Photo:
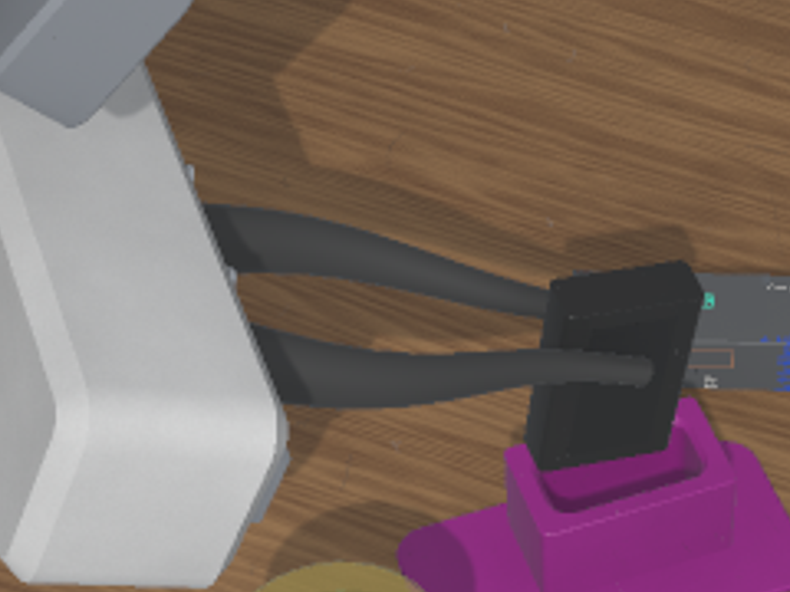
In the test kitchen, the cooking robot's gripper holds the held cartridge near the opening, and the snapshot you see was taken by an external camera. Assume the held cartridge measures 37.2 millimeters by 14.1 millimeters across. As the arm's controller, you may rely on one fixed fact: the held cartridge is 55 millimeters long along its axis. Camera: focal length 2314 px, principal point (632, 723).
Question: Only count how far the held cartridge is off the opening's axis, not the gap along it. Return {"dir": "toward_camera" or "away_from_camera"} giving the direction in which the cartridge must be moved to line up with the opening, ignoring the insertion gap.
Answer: {"dir": "away_from_camera"}
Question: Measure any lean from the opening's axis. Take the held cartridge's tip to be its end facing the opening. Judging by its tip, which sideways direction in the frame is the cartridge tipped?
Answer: Left
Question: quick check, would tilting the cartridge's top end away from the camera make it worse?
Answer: yes
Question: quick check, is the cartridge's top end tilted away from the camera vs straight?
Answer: yes
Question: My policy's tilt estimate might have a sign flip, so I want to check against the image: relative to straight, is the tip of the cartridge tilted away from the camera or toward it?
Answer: The tip is tilted toward the camera.
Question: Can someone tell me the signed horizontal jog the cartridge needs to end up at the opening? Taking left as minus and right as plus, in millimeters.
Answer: +6.5 mm
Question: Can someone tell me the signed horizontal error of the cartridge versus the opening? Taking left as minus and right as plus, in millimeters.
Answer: -6.5 mm
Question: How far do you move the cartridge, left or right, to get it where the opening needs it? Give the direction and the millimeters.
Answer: 6.5 mm right
